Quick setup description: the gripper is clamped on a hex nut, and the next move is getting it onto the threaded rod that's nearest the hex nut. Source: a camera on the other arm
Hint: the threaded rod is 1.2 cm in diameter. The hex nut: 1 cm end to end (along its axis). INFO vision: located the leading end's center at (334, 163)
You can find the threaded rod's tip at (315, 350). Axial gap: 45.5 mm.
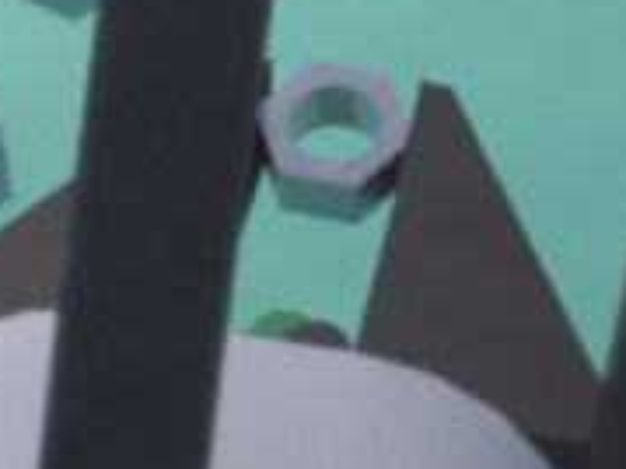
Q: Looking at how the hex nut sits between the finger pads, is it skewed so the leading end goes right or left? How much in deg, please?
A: 0 deg
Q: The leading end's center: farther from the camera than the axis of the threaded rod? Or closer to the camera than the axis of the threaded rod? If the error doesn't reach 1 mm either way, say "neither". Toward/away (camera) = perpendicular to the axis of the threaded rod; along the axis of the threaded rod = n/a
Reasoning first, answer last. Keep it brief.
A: Leading end at (334, 163), threaded rod at (315, 350)
Gap along the axis ≈ 45.5 mm
Pushed straight on, it lands at (335, 324)
Its miss has a component of 26.0 px farther from the camera
Scale that way ≈ 5.43 px/mm
Offset = 26.0 / 5.43 = 4.8 mm
Final answer: Farther
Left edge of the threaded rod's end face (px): (279, 350)
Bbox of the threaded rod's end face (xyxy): [280, 319, 351, 382]
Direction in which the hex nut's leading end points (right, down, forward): [0.07, 0.53, 0.85]
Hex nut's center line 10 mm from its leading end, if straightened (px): (334, 122)
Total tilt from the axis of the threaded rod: 1 deg
